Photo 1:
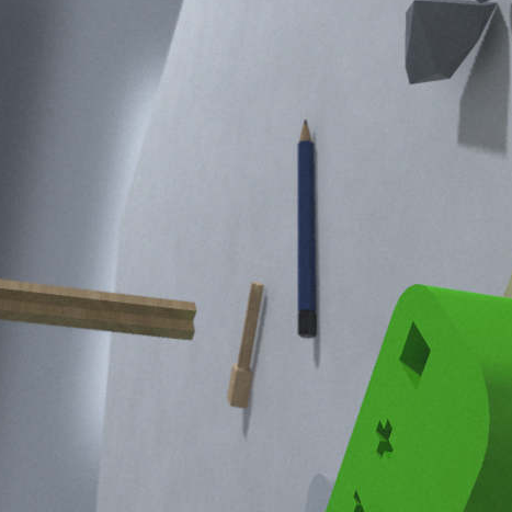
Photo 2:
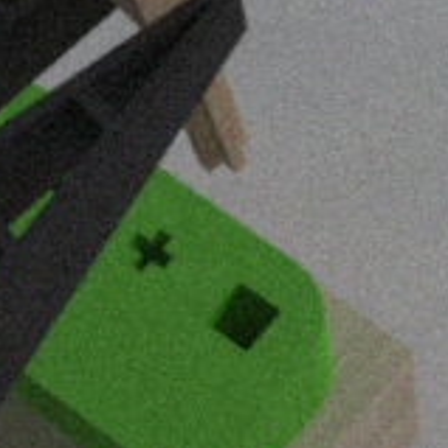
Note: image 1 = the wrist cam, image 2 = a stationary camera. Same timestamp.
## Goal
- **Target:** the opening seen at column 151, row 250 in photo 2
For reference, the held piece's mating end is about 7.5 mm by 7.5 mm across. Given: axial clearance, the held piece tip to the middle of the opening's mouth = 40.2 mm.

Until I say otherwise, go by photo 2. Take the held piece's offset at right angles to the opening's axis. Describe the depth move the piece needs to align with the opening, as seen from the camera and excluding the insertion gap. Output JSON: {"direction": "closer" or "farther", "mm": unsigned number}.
{"direction": "farther", "mm": 8}
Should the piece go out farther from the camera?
Yes
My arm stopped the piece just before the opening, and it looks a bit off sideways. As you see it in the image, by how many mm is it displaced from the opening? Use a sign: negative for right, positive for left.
-15 mm
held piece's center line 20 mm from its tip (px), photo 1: [87, 309]
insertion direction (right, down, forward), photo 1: [0.98, 0.17, 0.09]
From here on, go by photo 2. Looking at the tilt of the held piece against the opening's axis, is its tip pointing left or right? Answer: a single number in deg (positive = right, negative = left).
3
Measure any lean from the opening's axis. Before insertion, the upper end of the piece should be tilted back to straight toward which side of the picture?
Right
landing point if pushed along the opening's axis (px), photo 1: [392, 350]
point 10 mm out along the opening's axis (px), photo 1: [333, 433]
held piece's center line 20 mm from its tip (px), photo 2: [201, 96]
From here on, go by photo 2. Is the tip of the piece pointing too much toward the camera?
No
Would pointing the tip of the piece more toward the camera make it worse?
No
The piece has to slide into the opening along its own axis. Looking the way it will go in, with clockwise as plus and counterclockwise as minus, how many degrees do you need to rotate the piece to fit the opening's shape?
-9°
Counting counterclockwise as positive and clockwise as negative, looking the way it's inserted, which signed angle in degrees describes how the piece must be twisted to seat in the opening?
9°
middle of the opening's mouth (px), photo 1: [384, 440]
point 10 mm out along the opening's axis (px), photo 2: [142, 224]
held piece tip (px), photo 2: [223, 152]
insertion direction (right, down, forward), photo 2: [-0.02, 0.51, 0.86]
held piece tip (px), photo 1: [190, 321]
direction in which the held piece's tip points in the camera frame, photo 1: [0.97, 0.16, 0.17]
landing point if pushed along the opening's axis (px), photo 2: [251, 264]
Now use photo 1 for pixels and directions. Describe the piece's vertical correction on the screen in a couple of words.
Move it down
